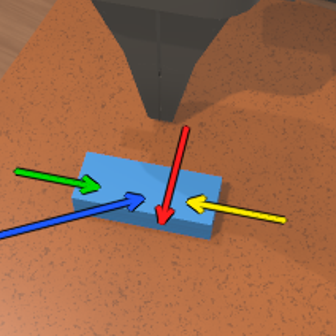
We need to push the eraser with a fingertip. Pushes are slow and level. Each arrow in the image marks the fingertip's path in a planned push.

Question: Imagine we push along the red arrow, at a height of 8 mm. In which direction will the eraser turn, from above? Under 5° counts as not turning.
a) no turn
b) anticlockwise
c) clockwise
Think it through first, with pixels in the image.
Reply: The push goes from (186, 128) to (161, 221).
In the image, it goes mostly down.
The center of mass is at (147, 195).
The push's line passes right of the center of mass.
Pushing down, right of the center of mass, turns it clockwise.
Answer: c
